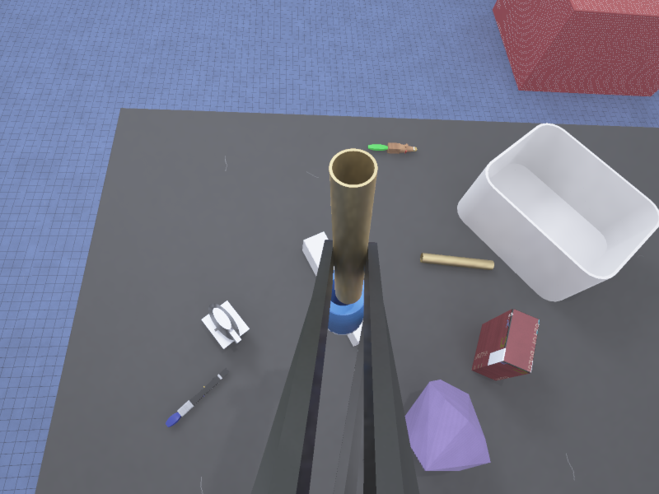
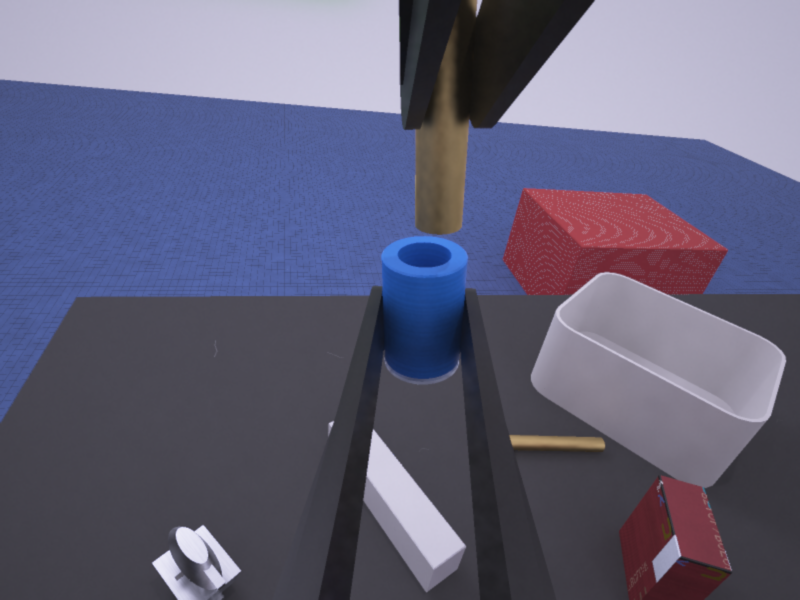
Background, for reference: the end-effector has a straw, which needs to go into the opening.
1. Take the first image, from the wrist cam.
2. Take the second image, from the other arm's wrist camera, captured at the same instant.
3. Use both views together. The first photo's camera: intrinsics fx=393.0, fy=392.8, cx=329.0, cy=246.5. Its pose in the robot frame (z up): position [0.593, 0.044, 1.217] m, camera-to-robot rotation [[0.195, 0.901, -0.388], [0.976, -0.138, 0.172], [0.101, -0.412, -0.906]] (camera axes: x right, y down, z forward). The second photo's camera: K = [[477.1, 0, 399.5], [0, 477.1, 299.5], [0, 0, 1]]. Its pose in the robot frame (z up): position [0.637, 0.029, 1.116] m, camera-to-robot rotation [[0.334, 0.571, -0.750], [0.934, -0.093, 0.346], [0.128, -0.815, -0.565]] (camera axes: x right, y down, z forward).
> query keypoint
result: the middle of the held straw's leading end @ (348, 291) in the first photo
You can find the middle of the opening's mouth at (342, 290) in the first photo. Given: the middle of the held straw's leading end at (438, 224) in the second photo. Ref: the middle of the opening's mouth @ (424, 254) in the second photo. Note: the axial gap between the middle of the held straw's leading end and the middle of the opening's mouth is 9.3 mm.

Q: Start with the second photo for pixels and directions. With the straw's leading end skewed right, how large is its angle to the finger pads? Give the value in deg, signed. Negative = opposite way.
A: 0
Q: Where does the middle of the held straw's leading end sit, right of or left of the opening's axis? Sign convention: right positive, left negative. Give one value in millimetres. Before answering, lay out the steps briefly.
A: Leading end at (438, 224), opening at (424, 254)
Gap along the axis ≈ 9.3 mm
Pushed straight in, it lands at (436, 260)
Its miss has a component of 12.4 px right
Scale that way ≈ 4.18 px/mm
Offset = 12.4 / 4.18 = 3.0 mm
So: 3.0
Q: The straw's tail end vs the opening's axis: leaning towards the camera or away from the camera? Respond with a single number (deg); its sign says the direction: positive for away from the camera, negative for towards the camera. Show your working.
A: If it were straight, the straw would be seen about 66° from end-on
It's seen about 66° from end-on
Its tail end leans 66 - 66 = 0°
So: 0
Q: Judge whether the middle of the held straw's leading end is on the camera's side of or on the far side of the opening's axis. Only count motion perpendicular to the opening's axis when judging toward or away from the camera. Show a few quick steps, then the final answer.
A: The second photo: leading end at (438, 224), opening at (424, 254)
The first photo: leading end at (348, 291), opening at (342, 290)
Let g be the gap along the axis, d the offset away from the second photo's camera, and s the offset to the right in the second photo
s ≈ 3.0 mm
In the second photo it looks 6.8 mm out along the axis: 0.88 g + 0.47 d - 0.01 s = 6.8
In the first photo it looks -0.1 mm out along the axis: 0.35 g + 0.92 d - 0.18 s = -0.1
Solving: g = 9.4 mm, d = -3.1 mm
So: camera's side
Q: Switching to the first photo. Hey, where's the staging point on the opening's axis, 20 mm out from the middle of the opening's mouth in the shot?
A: (342, 272)
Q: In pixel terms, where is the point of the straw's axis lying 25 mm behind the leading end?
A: (349, 265)
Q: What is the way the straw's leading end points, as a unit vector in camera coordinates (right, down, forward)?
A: [0.03, 0.45, 0.89]
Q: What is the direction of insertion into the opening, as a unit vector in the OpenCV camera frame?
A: [0.03, 0.45, 0.89]
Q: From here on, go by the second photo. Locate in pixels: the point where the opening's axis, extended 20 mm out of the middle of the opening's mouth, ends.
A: (426, 173)
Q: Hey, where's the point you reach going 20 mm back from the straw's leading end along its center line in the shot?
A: (441, 133)
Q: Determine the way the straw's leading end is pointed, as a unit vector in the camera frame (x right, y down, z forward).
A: [0.01, 0.84, 0.55]
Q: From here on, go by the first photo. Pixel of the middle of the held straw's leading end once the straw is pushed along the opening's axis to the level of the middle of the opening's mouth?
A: (348, 299)
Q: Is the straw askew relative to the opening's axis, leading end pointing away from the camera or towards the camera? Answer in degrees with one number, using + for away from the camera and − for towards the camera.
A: 0
